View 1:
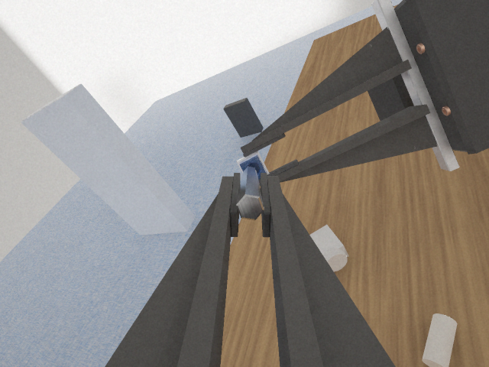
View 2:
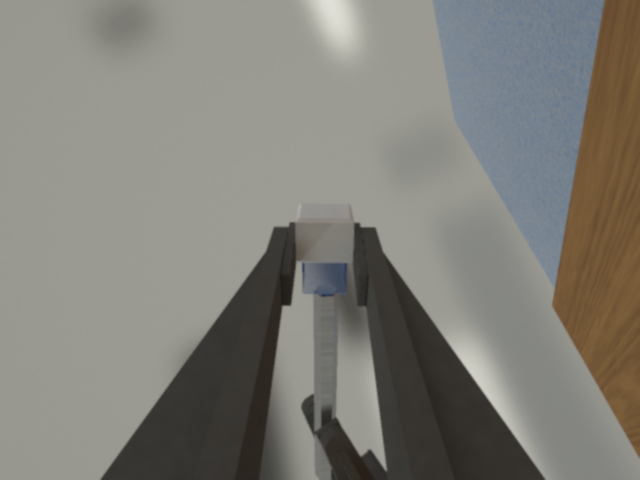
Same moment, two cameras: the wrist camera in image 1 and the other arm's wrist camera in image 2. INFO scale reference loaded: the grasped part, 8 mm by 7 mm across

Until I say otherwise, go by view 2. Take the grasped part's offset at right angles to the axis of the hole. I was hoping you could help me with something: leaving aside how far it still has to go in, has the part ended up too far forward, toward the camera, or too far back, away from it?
back

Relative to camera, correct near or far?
Near

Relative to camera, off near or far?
Far
